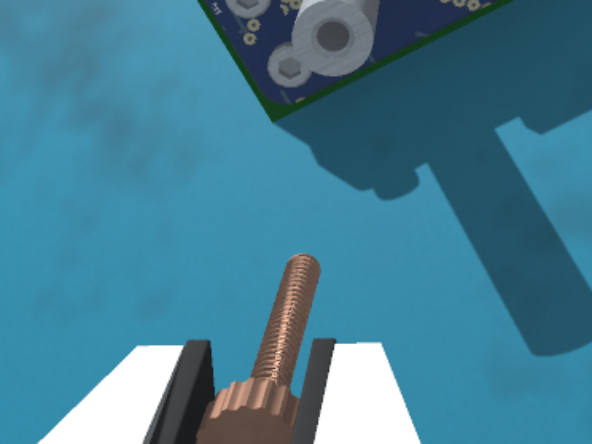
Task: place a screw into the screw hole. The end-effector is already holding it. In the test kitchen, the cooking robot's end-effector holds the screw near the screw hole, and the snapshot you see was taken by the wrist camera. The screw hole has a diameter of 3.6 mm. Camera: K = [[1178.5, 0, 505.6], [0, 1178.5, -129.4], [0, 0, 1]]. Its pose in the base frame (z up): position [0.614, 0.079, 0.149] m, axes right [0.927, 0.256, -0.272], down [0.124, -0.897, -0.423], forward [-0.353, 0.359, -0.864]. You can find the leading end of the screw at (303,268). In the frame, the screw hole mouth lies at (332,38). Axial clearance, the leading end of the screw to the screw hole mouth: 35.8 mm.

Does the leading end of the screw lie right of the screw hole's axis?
yes

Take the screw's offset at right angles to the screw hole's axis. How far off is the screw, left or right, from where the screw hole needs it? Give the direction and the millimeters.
2.3 mm right

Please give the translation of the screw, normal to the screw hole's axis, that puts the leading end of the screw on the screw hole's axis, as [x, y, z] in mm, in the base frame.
[-0.8, 5.3, 4.3]

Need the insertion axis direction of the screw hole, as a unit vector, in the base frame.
[-0.42, 0.53, -0.73]

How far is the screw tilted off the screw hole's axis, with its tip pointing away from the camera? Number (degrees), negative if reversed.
1

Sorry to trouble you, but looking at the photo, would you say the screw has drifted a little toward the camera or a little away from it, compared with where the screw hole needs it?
away

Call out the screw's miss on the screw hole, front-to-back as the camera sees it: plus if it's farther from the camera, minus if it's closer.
+6.5 mm

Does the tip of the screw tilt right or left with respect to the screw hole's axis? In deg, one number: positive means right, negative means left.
2

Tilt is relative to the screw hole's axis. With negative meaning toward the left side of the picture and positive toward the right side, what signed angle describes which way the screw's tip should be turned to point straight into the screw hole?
-2°

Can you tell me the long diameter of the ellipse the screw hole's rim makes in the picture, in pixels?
33

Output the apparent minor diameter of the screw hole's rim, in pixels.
30

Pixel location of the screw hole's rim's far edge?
(329,53)

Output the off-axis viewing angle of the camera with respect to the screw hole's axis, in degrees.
21

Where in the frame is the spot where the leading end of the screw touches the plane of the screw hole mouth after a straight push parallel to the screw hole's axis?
(340,95)
